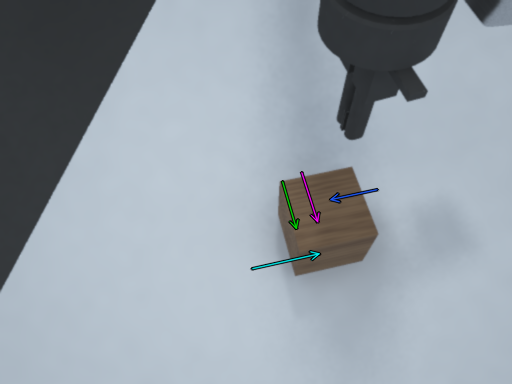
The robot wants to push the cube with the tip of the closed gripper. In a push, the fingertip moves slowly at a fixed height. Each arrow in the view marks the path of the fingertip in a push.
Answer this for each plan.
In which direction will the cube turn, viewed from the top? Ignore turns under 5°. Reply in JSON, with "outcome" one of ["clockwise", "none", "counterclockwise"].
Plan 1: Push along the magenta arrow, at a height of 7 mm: {"outcome": "none"}
